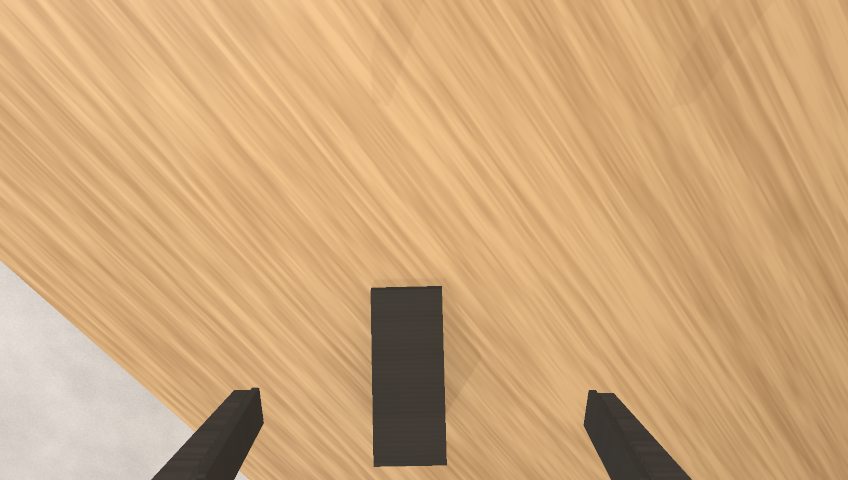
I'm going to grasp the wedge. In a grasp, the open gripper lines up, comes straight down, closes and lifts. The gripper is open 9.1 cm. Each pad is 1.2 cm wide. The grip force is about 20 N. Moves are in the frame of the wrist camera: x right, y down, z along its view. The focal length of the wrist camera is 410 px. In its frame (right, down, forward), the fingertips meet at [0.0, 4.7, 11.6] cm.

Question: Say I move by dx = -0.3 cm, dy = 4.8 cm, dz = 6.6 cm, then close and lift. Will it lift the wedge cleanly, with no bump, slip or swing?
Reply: No

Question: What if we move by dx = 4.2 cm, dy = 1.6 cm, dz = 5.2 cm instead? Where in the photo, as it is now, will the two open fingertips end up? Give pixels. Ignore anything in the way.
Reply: [414, 391] and [636, 393]

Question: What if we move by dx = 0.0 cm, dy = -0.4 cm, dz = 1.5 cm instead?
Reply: [280, 372] and [567, 374]

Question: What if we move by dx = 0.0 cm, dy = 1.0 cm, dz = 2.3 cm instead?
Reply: [288, 408] and [558, 410]
